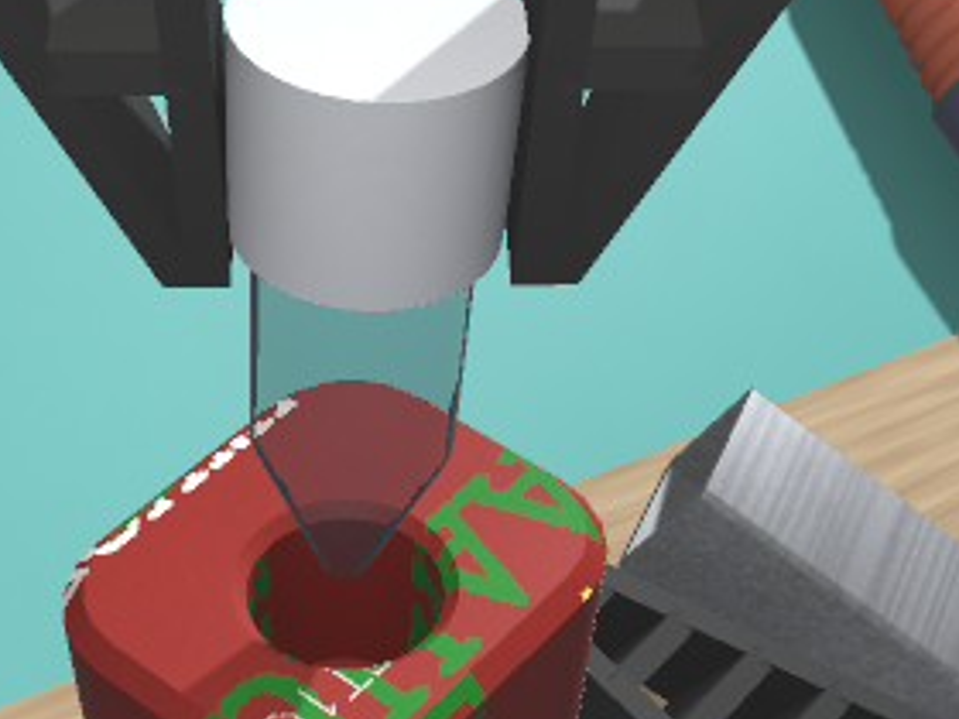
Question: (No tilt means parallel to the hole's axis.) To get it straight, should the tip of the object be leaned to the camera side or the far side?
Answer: Lean it 2° to the far side.
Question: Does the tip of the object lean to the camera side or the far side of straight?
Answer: It leans to the camera side, by 2°.
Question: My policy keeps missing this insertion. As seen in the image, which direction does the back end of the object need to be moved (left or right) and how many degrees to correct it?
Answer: Left, 3 degrees
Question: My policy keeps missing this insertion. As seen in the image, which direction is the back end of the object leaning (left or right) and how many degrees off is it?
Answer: Right, 3 degrees
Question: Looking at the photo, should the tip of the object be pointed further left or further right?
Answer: It should be pointed further right.
